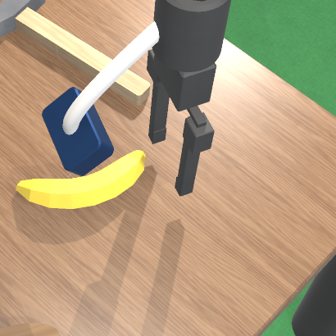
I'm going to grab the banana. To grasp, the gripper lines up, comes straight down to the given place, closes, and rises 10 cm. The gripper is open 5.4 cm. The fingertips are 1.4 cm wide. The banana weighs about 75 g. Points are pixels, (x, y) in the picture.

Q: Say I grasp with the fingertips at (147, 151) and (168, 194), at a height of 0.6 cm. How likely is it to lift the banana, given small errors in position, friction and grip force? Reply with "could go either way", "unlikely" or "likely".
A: unlikely
